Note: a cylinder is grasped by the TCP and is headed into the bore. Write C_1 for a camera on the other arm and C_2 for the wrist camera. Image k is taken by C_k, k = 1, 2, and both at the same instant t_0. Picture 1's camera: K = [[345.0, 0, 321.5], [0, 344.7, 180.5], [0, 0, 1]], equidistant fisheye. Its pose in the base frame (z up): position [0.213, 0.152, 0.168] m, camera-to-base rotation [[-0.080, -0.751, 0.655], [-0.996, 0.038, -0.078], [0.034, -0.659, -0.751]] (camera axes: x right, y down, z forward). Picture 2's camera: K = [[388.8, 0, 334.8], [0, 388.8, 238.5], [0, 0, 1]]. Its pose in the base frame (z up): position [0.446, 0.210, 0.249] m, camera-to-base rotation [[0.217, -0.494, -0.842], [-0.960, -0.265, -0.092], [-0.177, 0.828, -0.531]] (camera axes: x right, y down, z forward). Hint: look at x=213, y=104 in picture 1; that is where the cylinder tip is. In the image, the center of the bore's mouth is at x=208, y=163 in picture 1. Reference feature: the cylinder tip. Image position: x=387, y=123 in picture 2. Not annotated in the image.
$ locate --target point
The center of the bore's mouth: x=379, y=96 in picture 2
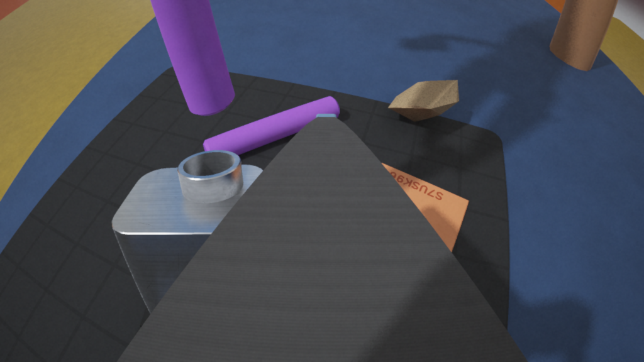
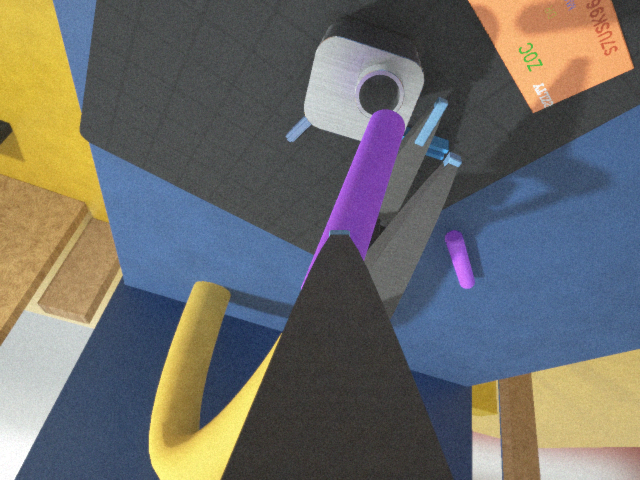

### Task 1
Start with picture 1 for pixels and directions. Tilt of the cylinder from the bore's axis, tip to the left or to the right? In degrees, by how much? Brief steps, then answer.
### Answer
Tip at x=213, y=104
30 mm back along its center line: x=189, y=32
If it were straight, that would be at x=206, y=24
The difference has a component of 17.1 px to the left
At about 2.9 px/mm, that's 17.1 / 2.9 = 5.9 mm
Its back end leans asin(5.9 / 30) = 11° that way, so its tip points to the right
Answer: 11 degrees right
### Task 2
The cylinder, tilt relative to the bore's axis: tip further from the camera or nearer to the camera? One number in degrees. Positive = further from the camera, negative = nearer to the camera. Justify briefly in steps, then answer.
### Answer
If it were straight, the cylinder would be seen about 74° from end-on
It's seen about 61° from end-on
Its back end leans 74 - 61 = 13° nearer to the camera, so its tip points further from the camera
Answer: 13
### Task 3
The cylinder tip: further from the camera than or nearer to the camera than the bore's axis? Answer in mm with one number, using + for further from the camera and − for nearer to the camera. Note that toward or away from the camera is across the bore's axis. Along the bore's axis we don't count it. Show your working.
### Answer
Picture 1: tip at x=213, y=104, bore at x=208, y=163
Picture 2: tip at x=387, y=123, bore at x=379, y=96
Let g be the gap along the axis, d the offset away from picture 1's camera, and s the offset to the right in picture 1
s ≈ 4.8 mm
In picture 1 it looks 21.4 mm out along the axis: 0.91 g + 0.42 d - 0.01 s = 21.4
In picture 2 it looks 12.7 mm out along the axis: 0.31 g - 0.95 d + 0.06 s = 12.7
Solving: g = 25.7 mm, d = -4.7 mm
Answer: -4.7
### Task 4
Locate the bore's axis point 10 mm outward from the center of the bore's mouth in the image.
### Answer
x=205, y=141
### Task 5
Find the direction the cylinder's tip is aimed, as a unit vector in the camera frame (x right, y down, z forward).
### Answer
[0.10, 0.69, 0.72]
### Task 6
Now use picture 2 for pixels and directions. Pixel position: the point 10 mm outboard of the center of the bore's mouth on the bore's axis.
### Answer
x=379, y=102
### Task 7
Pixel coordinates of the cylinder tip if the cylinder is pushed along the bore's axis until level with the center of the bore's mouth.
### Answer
x=387, y=104
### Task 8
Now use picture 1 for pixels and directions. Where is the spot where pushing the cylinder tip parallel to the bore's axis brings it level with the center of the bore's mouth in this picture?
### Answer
x=220, y=166
